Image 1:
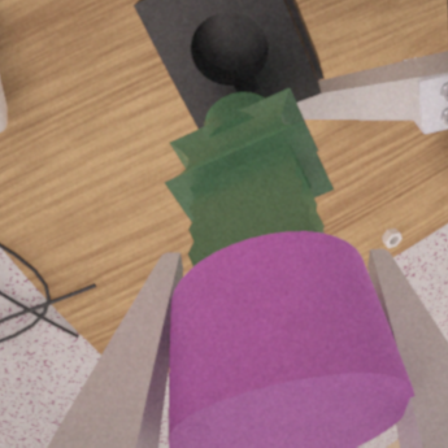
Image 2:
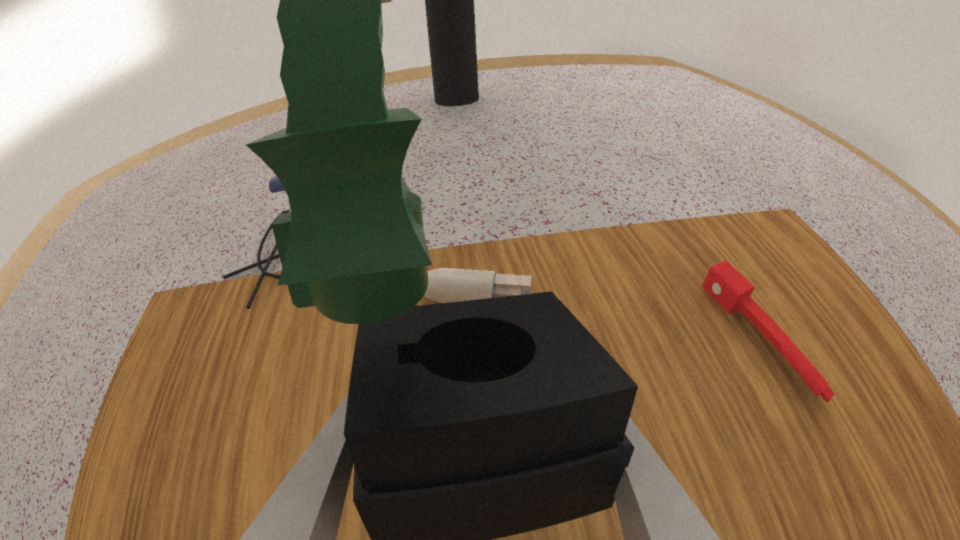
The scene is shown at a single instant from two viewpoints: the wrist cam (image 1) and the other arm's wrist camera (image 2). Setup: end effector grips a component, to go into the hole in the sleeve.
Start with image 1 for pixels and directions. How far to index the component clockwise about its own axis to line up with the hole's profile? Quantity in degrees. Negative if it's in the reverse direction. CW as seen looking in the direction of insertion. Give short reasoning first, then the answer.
Across its tip, its midline runs from (210, 139) to (274, 110)
Matched to the hole, that would run from (209, 138) to (274, 111)
So it's rolled about 1° counterclockwise
So: 1
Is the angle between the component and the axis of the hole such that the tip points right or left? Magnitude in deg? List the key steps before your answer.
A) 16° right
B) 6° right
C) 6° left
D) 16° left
Tip at (242, 125)
50 mm back along its center line: (266, 288)
If it were straight, that would be at (226, 293)
The difference has a component of 38.7 px right
At about 7.02 px/mm, that's 38.7 / 7.02 = 5.5 mm
Its back end leans asin(5.5 / 50) = 6° that way, so its tip points left
So: C
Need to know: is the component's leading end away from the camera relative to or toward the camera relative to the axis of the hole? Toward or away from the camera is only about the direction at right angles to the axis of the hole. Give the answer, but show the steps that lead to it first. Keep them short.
Image 1: tip at (242, 125), hole at (229, 49)
Image 2: tip at (370, 291), hole at (475, 345)
Let g be the gap along the axis, d the offset away from image 1's camera, and s the offset to the right in image 1
s ≈ 5.5 mm
In image 1 it looks 16.1 mm out along the axis: 0.35 g + 0.93 d - 0.06 s = 16.1
In image 2 it looks 7.9 mm out along the axis: 0.84 g + 0.19 d - 0.5 s = 7.9
Solving: g = 9.5 mm, d = 14.1 mm
So: away
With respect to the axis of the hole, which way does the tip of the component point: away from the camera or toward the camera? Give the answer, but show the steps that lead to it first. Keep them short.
If it were straight, the component would be seen about 29° from end-on
It's seen about 28° from end-on
Its back end leans 29 - 28 = 1° toward the camera, so its tip points away from the camera
So: away
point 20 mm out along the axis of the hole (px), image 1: (221, 85)
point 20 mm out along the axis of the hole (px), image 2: (472, 216)
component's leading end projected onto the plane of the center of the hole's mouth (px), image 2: (379, 346)
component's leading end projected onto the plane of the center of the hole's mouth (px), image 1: (243, 106)
